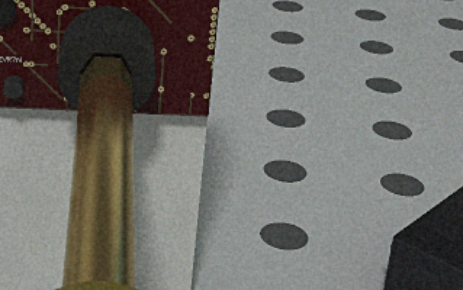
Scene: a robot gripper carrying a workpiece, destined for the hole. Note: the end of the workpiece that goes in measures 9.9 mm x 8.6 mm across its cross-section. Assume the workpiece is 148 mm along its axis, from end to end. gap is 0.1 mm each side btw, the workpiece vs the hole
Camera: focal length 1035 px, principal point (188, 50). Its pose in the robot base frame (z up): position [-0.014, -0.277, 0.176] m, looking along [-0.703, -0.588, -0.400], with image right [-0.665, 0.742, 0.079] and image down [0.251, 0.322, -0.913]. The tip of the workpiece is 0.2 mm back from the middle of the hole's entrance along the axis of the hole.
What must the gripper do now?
It's lined up and straight, so guide it straight in.
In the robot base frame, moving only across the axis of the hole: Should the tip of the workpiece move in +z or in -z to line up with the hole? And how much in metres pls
0.0000 m
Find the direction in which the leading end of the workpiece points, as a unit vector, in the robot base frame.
[-0.71, -0.71, 0.01]
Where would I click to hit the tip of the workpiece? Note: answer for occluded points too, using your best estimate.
(106, 76)
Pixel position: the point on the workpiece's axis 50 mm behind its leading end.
(101, 220)
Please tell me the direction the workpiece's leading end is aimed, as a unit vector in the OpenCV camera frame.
[-0.06, -0.41, 0.91]
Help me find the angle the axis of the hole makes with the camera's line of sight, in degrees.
25°
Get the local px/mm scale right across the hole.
5.2
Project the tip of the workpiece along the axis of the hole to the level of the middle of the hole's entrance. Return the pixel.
(106, 75)
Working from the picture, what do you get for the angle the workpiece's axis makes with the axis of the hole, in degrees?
0°
